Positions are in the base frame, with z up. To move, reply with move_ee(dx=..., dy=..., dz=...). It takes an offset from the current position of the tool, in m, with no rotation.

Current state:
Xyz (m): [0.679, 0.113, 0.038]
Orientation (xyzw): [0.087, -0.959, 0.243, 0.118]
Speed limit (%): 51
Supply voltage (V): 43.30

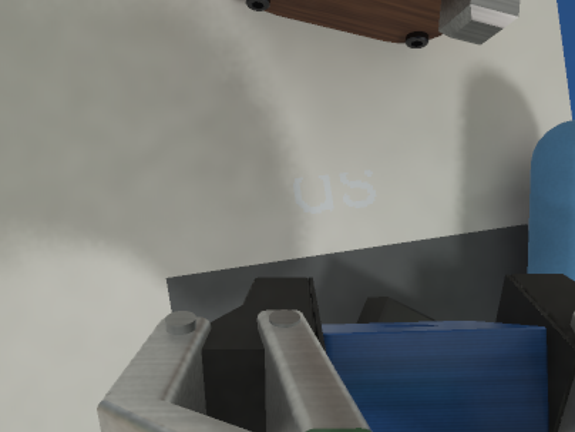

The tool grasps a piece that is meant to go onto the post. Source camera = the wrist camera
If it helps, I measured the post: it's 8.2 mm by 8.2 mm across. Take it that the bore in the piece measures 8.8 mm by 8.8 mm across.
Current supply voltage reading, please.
43.30 V
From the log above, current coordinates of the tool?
[0.679, 0.113, 0.038]
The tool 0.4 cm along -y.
move_ee(dx=0.000, dy=-0.004, dz=0.000)
